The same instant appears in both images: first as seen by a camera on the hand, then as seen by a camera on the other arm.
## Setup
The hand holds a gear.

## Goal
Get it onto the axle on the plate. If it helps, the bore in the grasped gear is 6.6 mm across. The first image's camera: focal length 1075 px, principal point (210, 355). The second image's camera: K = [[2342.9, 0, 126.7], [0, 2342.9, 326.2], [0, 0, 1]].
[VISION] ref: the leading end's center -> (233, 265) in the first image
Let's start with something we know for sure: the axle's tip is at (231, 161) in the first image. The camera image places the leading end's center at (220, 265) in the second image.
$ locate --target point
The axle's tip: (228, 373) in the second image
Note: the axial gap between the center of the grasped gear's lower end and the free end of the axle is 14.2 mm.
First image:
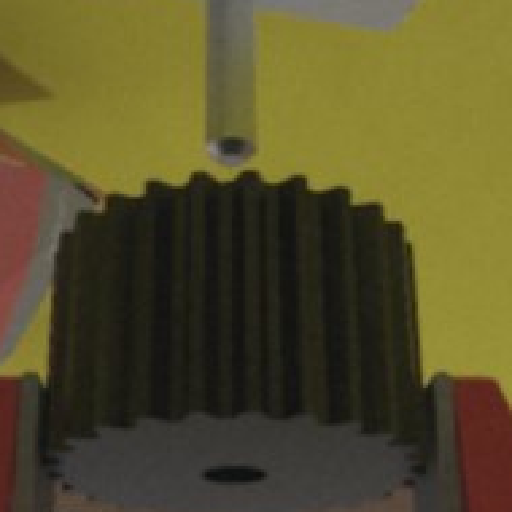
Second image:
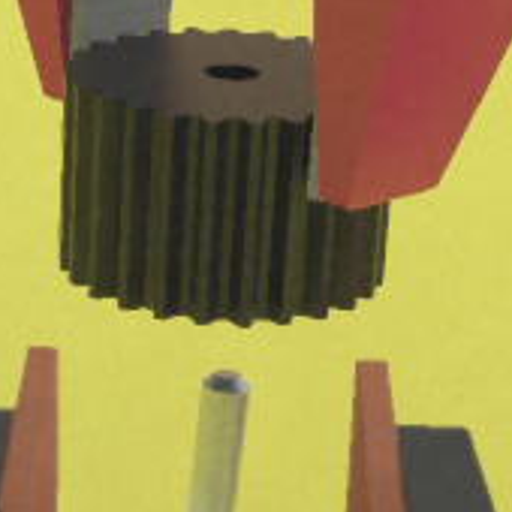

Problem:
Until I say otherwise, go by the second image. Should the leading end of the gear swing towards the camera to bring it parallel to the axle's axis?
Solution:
Yes

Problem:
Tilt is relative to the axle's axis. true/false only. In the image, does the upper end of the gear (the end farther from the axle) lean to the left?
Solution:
true

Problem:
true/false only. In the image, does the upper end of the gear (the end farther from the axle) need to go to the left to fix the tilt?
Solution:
false

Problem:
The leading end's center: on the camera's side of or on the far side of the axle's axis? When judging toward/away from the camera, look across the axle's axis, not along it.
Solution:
Camera's side

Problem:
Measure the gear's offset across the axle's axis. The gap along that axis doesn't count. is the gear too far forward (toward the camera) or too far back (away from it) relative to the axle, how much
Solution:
too far forward, 2.4 mm

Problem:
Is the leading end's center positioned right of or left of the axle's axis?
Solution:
Left
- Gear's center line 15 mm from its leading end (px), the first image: (234, 395)
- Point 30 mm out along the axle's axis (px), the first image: (233, 415)
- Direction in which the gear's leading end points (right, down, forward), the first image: [0.00, -0.92, 0.38]
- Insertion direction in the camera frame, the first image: [0.00, -0.95, 0.30]
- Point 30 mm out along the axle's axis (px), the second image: (257, 132)
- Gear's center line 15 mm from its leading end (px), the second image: (228, 143)
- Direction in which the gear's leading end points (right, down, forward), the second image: [-0.04, 0.92, 0.38]
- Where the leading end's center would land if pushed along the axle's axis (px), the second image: (207, 378)
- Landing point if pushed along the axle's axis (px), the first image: (232, 147)

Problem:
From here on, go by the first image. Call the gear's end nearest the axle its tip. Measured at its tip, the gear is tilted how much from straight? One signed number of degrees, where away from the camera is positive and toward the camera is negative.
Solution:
+5°

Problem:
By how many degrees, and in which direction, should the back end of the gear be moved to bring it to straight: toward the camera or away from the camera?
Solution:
5°, away from the camera
